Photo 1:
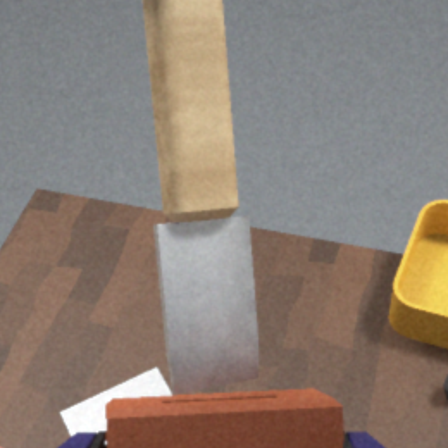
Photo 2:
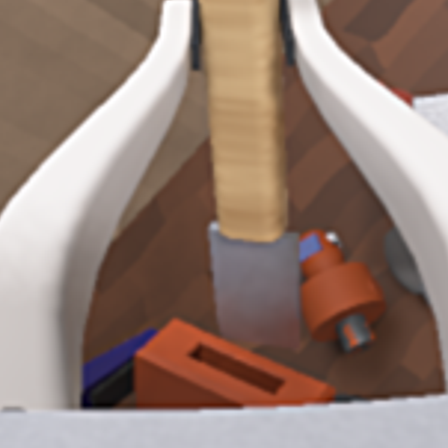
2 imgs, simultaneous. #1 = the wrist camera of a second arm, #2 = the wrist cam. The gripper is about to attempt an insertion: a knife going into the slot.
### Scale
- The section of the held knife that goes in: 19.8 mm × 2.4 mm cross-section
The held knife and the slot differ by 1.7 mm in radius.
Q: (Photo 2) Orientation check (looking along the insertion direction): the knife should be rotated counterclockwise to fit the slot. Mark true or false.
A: False

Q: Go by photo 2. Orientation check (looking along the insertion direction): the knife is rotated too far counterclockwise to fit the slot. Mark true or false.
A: True

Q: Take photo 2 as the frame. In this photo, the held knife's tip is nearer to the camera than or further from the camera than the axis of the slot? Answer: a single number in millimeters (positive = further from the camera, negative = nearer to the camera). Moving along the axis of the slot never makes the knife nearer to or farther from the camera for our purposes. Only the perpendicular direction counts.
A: 8.5

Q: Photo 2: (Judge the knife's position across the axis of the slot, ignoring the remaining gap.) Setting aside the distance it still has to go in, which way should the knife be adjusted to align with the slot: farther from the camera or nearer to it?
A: Nearer

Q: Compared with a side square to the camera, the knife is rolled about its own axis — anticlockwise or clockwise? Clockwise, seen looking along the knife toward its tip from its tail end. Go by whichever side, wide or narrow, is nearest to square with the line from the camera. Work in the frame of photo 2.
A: Clockwise

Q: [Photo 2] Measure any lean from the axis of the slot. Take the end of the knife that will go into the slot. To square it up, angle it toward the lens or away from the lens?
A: Toward the lens

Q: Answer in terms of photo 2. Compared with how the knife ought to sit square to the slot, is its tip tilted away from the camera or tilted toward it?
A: Away from the camera

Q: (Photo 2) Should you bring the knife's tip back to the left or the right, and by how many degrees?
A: The left, 6°

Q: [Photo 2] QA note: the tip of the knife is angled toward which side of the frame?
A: Right

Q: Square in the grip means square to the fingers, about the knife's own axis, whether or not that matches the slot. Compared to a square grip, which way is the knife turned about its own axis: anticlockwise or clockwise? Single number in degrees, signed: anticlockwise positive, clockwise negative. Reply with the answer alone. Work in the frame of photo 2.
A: -18
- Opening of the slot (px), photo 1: (221, 397)
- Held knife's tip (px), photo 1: (216, 385)
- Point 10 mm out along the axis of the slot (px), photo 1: (220, 347)
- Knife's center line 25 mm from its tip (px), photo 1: (205, 266)
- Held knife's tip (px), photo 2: (260, 341)
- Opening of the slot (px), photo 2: (237, 367)
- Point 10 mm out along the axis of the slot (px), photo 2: (239, 336)
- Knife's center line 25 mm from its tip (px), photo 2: (255, 263)
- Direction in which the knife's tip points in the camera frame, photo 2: [0.08, 0.90, 0.43]
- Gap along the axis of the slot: 1.1 mm
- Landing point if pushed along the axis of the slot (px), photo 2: (260, 345)
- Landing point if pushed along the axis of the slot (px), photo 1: (216, 390)

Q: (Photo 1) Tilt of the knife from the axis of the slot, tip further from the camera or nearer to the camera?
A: Further

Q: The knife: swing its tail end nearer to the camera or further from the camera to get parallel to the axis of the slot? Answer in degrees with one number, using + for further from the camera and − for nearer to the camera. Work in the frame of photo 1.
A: 6
